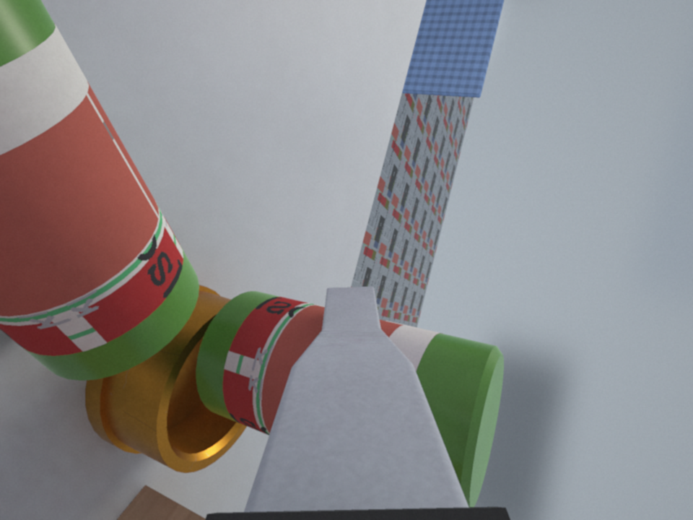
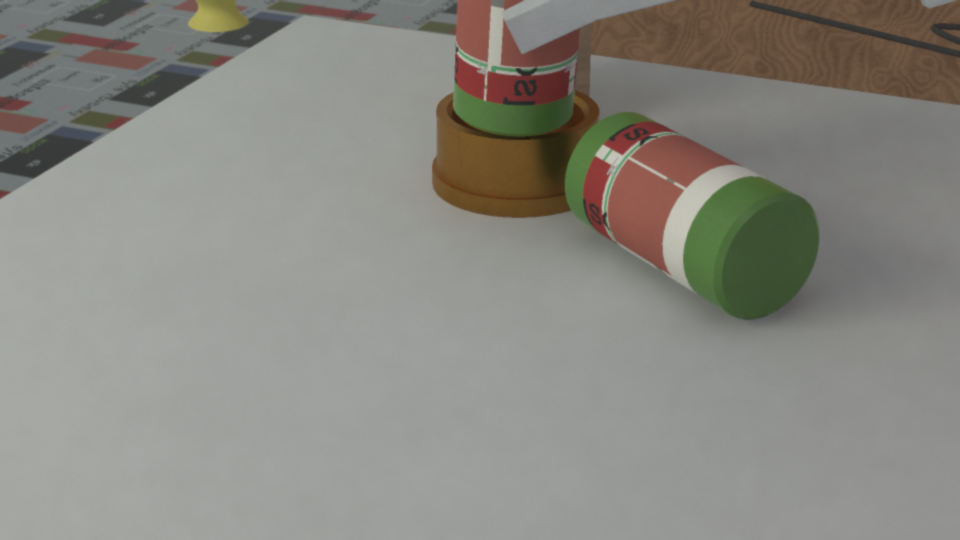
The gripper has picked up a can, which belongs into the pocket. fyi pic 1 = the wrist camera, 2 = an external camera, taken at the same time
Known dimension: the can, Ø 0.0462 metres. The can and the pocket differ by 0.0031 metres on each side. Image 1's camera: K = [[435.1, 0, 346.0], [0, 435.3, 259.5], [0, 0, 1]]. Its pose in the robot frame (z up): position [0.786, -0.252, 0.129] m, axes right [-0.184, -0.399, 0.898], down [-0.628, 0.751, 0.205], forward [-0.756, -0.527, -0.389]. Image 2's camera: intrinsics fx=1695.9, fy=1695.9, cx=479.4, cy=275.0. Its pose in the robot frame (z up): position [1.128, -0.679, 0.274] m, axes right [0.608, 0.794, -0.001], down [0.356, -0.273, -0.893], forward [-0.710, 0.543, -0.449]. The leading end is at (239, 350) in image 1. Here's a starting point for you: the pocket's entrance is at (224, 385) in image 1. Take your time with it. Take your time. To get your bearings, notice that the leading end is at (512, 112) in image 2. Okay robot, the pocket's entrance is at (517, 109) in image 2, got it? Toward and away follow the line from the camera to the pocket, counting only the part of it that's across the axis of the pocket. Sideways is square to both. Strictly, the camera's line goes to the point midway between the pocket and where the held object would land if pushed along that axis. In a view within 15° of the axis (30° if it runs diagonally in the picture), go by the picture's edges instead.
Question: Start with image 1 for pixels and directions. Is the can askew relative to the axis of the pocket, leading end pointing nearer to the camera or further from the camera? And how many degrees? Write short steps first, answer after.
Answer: Leading end at (239, 350)
50 mm back along its center line: (358, 387)
If it were straight, that would be at (360, 393)
The difference has a component of 3.7 px nearer to the camera
At about 0.9 px/mm, that's 3.7 / 0.9 = 4.1 mm
Its back end leans asin(4.1 / 50) = 5° that way, so its leading end points further from the camera
So: further, 5°
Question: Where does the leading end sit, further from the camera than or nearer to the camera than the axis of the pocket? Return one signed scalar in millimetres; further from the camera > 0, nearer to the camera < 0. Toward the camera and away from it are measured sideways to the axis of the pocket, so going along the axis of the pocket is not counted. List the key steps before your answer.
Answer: Image 1: leading end at (239, 350), pocket at (224, 385)
Image 2: leading end at (512, 112), pocket at (517, 109)
Let g be the gap along the axis, d the offset away from image 1's camera, and s the offset downward in image 1
s ≈ -13.9 mm
In image 1 it looks -0.4 mm out along the axis: 0.84 g + 0.54 d + 0.02 s = -0.4
In image 2 it looks -1.9 mm across the axis (right is positive): -0.81 d + 0.59 s = -1.9
Solving: g = 4.9 mm, d = -7.8 mm
So: -7.8
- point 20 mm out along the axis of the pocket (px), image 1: (267, 403)
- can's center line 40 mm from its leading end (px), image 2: (519, 15)
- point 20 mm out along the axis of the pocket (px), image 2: (518, 61)
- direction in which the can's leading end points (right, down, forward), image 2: [-0.05, 0.86, 0.51]
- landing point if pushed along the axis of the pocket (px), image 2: (512, 123)
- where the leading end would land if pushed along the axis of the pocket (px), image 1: (229, 347)
